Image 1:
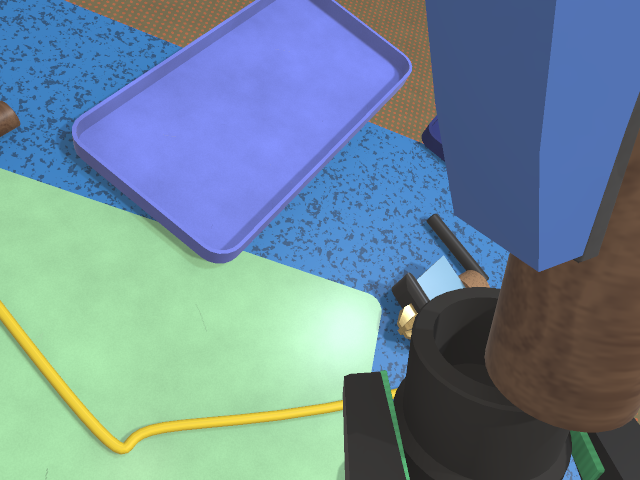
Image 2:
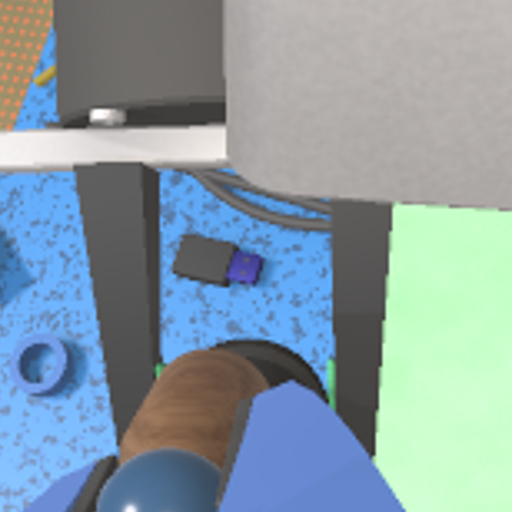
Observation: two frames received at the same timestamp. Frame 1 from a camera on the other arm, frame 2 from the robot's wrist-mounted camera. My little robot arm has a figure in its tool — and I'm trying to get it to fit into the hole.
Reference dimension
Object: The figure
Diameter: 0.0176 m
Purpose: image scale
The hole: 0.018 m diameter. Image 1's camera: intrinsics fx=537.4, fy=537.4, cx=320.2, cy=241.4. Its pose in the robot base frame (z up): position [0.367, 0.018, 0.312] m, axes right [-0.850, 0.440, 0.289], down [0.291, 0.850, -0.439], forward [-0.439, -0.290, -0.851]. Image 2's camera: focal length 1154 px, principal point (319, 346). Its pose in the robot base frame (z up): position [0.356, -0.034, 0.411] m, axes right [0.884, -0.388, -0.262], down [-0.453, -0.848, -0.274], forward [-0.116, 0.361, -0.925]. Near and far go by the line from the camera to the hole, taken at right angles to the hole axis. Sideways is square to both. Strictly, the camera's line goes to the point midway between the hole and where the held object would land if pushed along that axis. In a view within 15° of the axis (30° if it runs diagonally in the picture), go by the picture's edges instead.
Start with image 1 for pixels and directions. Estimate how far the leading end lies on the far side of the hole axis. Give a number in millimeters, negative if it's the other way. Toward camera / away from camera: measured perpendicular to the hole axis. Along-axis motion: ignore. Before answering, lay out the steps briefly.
Image 1: leading end at (558, 374), hole at (499, 339)
Image 2: leading end at (212, 405), hole at (239, 458)
Let g be the gap along the axis, d the offset away from image 1's camera, and s the offset to the right in image 1
s ≈ 7.9 mm
In image 1 it looks -2.0 mm out along the axis: 0.75 g + 0.66 d - 0.04 s = -2.0
In image 2 it looks -6.6 mm out along the axis: 0.33 g + 0.89 d - 0.31 s = -6.6
Solving: g = 2.8 mm, d = -5.7 mm
=> -5.7
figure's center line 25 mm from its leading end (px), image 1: (625, 189)
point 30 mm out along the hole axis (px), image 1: (552, 133)
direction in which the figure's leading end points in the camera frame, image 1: [-0.02, 0.84, 0.54]
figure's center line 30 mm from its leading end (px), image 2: (183, 479)
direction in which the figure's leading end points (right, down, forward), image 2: [0.02, -0.25, 0.97]
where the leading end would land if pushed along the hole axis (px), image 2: (214, 400)
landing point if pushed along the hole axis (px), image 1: (553, 389)

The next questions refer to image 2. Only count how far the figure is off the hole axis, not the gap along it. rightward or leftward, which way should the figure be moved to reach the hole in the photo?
rightward

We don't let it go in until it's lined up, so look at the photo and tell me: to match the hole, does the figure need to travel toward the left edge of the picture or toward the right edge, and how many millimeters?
Toward the right edge, 6.0 mm
